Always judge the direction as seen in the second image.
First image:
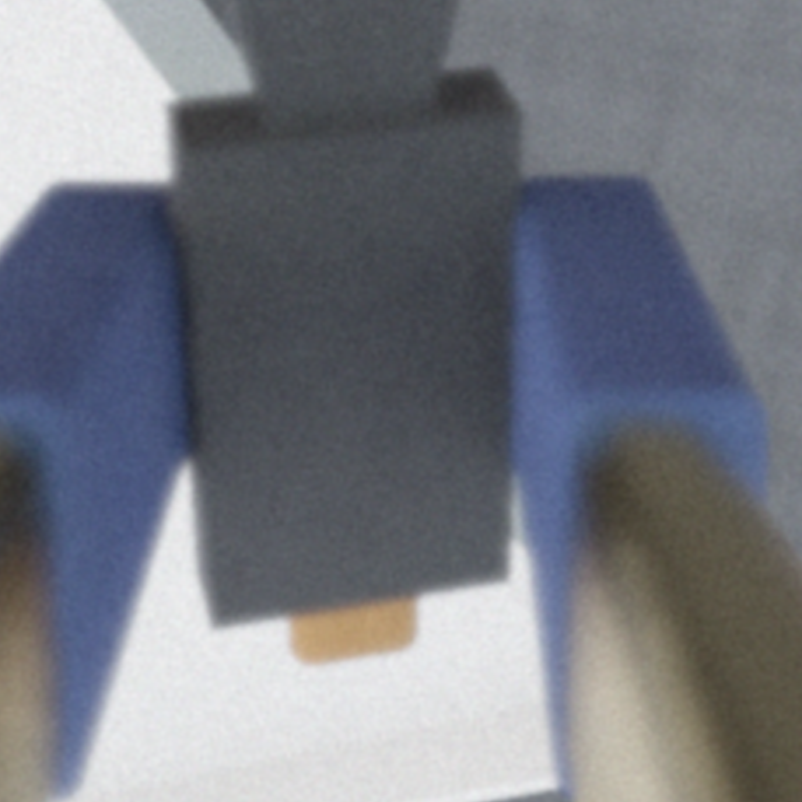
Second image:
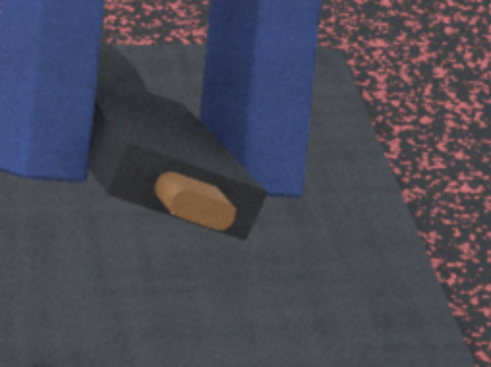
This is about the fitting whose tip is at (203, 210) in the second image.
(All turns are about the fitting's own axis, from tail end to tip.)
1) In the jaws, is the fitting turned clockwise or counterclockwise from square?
clockwise
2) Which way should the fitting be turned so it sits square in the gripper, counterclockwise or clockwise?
counterclockwise
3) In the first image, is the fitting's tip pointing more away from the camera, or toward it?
away
